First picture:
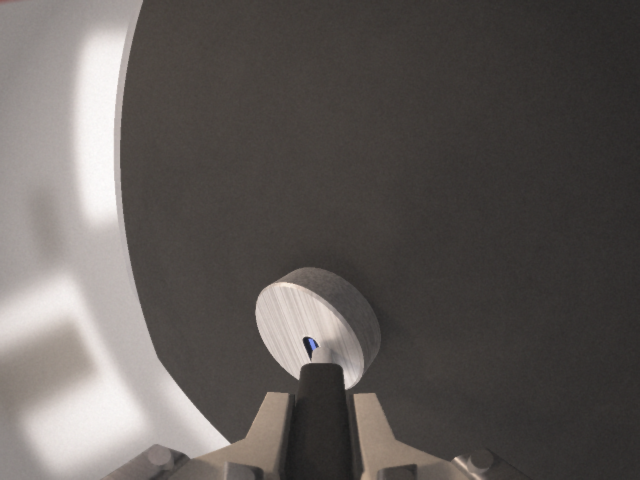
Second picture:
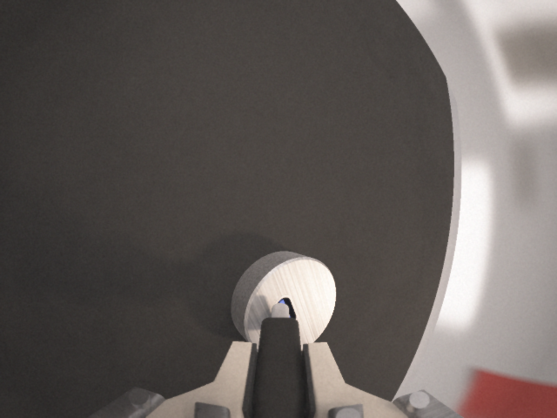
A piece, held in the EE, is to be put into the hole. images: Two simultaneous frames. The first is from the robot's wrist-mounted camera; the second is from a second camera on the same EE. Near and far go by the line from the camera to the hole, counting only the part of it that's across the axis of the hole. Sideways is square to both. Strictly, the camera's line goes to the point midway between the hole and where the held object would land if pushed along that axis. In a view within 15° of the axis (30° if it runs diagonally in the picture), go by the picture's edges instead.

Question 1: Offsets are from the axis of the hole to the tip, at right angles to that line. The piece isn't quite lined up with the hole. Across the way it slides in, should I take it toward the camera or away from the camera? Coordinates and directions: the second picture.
away
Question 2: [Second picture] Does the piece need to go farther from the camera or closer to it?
Farther from the camera, by 3.5 mm.
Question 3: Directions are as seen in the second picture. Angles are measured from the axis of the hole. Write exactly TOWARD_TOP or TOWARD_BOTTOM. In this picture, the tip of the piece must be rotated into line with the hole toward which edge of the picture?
TOWARD_BOTTOM
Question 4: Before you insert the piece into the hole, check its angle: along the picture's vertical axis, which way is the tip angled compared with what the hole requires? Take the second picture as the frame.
Up
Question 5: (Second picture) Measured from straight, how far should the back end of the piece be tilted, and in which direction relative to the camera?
18°, away from the camera
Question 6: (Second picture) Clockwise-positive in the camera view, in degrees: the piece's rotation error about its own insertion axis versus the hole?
19°
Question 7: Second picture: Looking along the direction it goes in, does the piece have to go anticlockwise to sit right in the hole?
Yes
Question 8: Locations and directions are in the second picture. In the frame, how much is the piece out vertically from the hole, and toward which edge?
3.2 mm, toward the bottom edge
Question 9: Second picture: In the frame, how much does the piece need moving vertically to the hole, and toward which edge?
3.2 mm, toward the top edge
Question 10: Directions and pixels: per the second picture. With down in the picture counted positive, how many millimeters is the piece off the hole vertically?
3.2 mm
